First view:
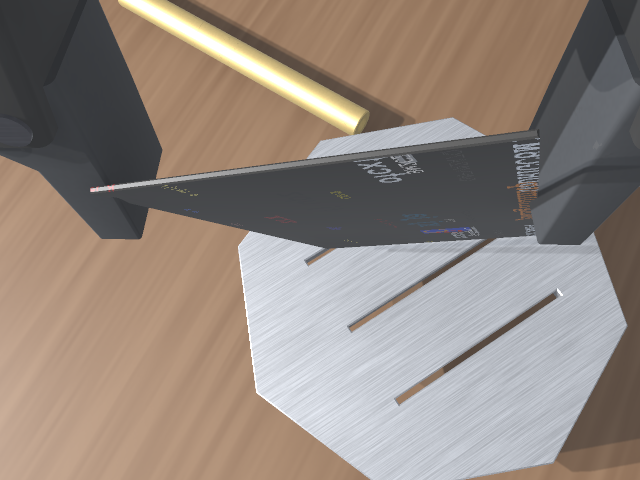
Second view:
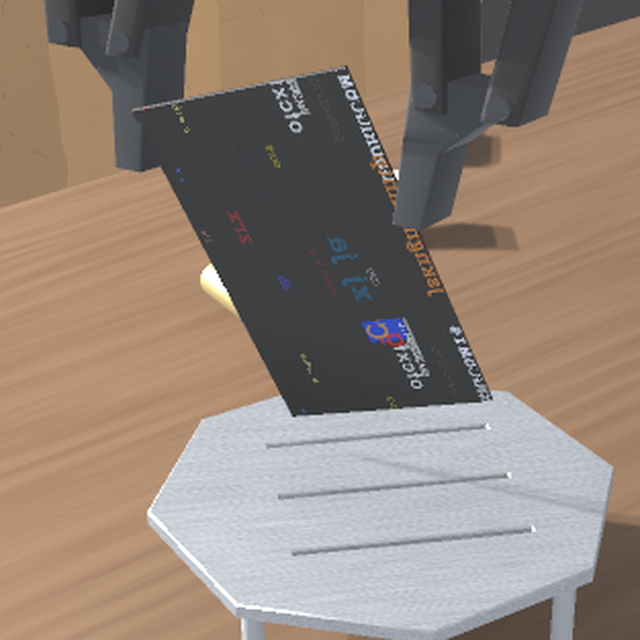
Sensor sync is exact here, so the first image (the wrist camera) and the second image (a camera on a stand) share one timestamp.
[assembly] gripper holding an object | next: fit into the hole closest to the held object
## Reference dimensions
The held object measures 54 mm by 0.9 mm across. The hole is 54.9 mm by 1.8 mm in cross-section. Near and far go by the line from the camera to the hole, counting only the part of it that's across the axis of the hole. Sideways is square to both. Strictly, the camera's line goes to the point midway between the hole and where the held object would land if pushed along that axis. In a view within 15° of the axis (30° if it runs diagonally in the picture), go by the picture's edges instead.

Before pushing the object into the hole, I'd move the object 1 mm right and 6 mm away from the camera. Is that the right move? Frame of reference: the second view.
Not yet. That move goes the wrong way. Swing the object's tail end 22.0° right and 4.5° away from the camera, pivoting on its bottom. Roll it 33.5° counterclockwise, as seen from its tail end. Move the object 1 mm right and 6 mm towards the camera. Then guide it straight in.
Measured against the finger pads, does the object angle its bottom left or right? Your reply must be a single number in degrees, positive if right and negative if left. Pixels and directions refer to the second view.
+20.0
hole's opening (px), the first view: [430, 277]
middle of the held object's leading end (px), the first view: [424, 241]
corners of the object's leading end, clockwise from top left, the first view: [332, 245], [530, 232], [530, 236], [332, 248]
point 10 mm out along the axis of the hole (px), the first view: [435, 267]
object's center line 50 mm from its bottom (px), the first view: [369, 213]
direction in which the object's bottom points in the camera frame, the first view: [0.37, 0.10, 0.92]
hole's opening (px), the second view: [395, 485]
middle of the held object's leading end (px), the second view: [389, 408]
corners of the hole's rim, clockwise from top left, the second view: [281, 494], [505, 473], [507, 477], [282, 498]
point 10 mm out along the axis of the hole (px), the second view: [395, 449]
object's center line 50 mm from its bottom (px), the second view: [304, 232]
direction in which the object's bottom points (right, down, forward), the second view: [0.39, 0.73, 0.57]
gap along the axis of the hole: 17 mm
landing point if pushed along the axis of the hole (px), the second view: [389, 471]
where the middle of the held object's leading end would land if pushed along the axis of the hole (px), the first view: [416, 260]
